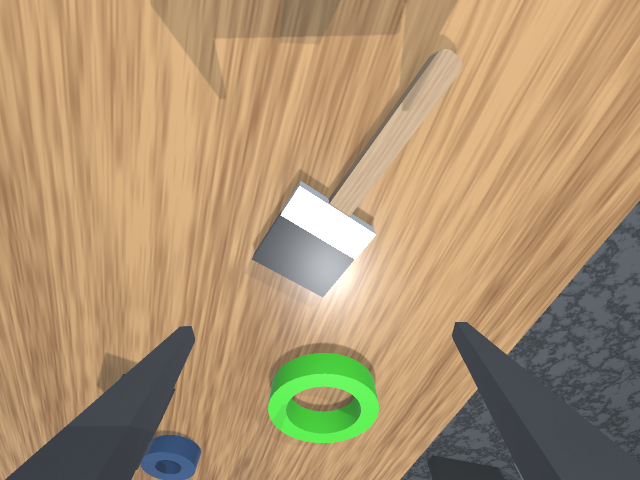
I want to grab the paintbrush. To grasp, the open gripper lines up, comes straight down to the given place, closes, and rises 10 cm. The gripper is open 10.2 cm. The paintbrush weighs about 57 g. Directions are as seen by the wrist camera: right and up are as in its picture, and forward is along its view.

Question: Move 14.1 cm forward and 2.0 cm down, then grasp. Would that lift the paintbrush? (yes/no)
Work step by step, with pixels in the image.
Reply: Open fingertips: [263, 304] and [379, 302]
Their height above the table: 0.4 cm
Way in: clear.
Between the pads: nothing. They close 0.8 cm to the side of it.
Answer: no

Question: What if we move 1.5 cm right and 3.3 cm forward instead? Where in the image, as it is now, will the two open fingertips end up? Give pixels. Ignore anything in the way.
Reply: [251, 311] and [452, 308]

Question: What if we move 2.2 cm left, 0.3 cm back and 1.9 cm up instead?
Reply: [133, 284] and [399, 279]
